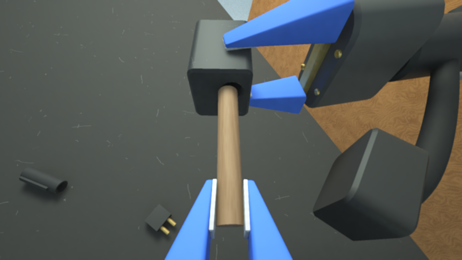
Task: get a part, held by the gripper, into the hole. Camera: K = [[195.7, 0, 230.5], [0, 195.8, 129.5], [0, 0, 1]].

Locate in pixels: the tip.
(227, 92)
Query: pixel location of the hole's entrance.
(231, 91)
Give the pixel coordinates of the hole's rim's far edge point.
(231, 98)
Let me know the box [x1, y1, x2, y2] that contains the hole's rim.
[220, 83, 242, 98]
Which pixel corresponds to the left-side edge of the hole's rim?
(220, 91)
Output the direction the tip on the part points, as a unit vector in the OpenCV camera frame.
[-0.02, -0.85, 0.53]
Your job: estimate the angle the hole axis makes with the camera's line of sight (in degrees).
47
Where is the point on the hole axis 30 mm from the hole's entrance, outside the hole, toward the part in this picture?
(231, 134)
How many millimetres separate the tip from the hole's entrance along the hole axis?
3.4 mm
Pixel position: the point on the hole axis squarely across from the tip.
(231, 95)
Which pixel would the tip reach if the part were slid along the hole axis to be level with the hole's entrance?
(227, 88)
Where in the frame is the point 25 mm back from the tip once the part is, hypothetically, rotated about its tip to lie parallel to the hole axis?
(226, 128)
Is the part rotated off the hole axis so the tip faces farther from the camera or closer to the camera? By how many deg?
1° farther
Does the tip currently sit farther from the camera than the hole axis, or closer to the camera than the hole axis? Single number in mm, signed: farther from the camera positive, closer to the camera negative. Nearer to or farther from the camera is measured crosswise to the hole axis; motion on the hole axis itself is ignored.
-2.7
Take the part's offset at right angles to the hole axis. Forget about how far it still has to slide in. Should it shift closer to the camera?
No
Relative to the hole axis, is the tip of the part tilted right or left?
left
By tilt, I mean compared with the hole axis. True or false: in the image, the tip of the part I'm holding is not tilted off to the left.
False
